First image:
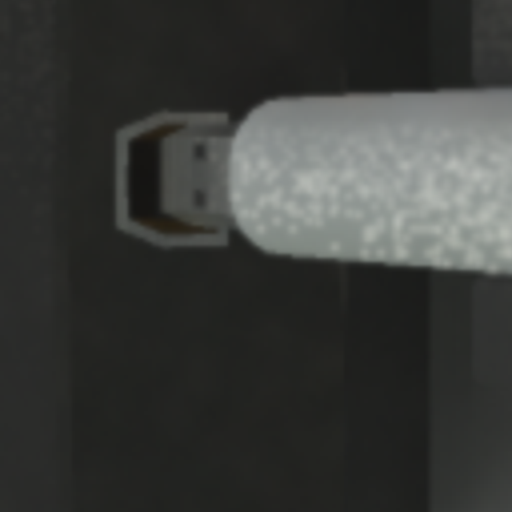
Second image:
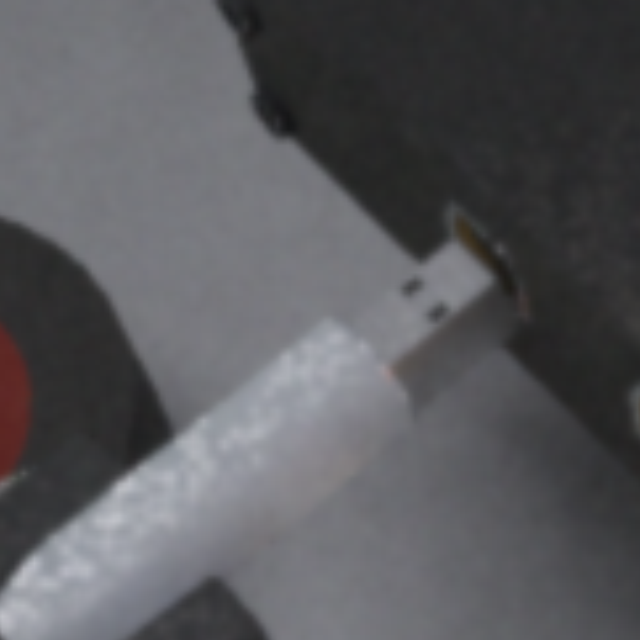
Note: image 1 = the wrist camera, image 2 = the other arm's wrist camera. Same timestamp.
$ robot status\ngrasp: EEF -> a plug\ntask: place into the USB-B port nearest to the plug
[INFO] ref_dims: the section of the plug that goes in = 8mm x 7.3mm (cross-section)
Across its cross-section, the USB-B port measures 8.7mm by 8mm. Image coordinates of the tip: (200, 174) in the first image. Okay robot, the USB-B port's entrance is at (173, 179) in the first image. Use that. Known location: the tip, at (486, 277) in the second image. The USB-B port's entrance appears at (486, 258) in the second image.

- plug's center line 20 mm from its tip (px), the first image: (355, 177)
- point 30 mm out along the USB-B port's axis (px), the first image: (375, 178)
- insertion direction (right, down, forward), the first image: [-0.59, 0.00, 0.81]
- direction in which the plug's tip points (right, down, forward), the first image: [-0.68, -0.01, 0.73]
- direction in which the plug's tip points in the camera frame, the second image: [0.73, -0.63, 0.28]
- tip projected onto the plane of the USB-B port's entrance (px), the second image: (491, 273)
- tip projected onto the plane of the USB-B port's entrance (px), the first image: (197, 174)
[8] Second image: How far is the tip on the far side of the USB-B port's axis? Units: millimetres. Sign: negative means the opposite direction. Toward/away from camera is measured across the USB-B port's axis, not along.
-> 1.6
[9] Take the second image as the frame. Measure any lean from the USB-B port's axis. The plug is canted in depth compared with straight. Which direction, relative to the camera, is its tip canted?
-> Toward the camera
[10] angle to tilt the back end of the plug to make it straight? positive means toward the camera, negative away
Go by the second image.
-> +6°
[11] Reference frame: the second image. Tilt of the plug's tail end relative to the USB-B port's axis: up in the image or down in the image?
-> down
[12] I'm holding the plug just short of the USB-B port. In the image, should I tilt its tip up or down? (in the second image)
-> Down
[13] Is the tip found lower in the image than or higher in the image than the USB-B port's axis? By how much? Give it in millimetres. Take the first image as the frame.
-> higher, 0.4 mm
